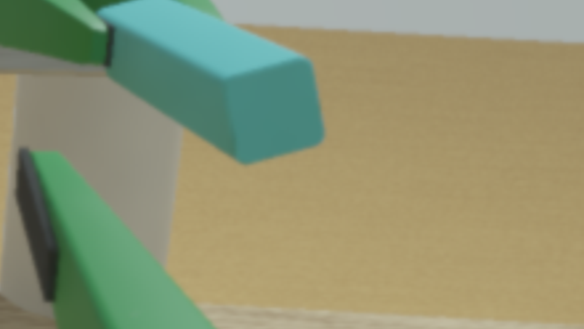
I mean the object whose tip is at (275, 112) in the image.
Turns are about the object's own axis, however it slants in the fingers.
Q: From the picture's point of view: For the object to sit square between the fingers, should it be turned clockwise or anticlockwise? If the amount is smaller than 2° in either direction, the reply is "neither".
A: clockwise

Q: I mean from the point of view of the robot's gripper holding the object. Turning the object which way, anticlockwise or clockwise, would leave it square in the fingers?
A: anticlockwise
